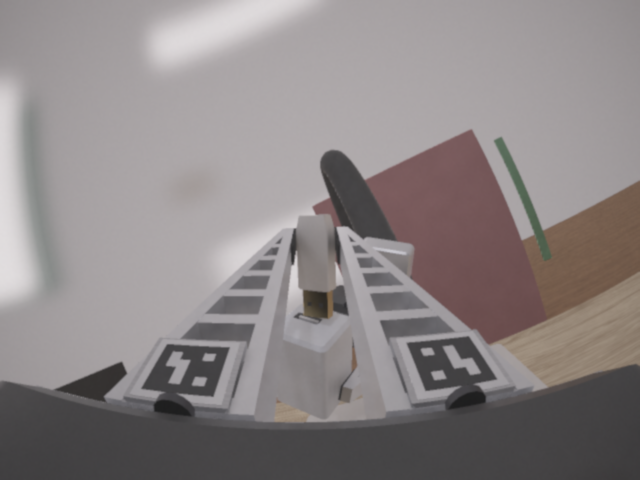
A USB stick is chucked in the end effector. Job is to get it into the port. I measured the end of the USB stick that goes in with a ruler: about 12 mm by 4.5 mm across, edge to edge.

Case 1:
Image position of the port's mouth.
(307, 318)
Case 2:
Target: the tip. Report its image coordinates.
(318, 316)
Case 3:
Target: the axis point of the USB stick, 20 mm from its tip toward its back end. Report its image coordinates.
(316, 269)
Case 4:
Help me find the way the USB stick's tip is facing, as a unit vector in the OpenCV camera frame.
[0.04, 0.99, 0.10]
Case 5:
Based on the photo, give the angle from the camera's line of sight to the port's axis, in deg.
57
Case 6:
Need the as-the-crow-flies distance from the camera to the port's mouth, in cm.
14.5 cm
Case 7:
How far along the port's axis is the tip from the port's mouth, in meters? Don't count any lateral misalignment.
0.003 m
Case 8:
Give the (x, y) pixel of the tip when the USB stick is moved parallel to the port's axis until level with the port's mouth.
(318, 321)
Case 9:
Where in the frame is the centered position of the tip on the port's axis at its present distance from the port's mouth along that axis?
(307, 312)
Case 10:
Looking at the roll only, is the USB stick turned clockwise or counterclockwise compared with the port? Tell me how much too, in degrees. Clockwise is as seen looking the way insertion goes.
2° counterclockwise
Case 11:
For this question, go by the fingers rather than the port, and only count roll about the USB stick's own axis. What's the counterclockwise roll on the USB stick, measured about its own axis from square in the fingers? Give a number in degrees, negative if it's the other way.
-29
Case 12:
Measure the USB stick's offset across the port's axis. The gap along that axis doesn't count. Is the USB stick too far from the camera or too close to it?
Too close to the camera, by 3 mm.
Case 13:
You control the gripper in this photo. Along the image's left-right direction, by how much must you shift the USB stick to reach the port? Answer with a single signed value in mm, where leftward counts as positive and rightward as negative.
+5 mm
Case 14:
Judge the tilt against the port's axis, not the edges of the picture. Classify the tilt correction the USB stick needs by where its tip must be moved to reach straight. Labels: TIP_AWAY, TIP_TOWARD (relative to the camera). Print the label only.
TIP_AWAY
